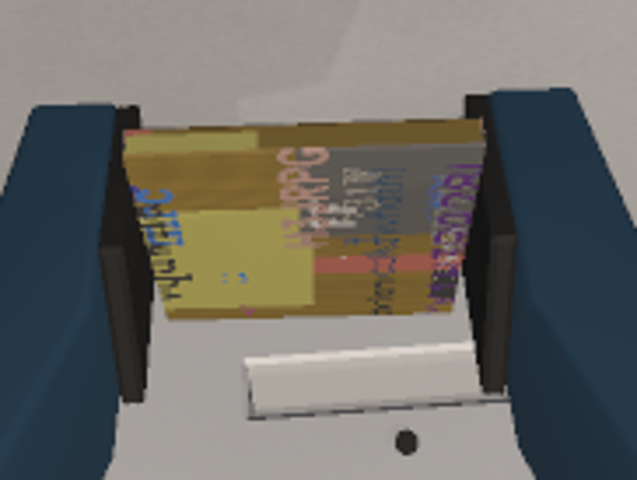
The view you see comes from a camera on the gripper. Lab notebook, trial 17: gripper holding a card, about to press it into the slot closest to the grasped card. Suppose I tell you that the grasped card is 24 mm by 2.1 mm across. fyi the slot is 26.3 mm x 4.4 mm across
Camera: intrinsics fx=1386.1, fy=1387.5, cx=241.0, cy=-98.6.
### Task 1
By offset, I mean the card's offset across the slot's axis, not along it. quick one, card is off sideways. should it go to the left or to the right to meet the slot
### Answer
to the right
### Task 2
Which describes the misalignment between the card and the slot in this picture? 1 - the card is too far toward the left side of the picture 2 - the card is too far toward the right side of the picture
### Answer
1
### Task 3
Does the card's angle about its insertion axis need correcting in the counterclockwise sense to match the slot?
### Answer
Yes.
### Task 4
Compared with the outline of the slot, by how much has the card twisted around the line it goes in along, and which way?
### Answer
Clockwise, 3°.
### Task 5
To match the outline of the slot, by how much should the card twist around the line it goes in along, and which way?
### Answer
Anticlockwise, 3°.
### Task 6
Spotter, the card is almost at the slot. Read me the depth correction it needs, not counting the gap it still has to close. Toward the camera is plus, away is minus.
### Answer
+3 mm
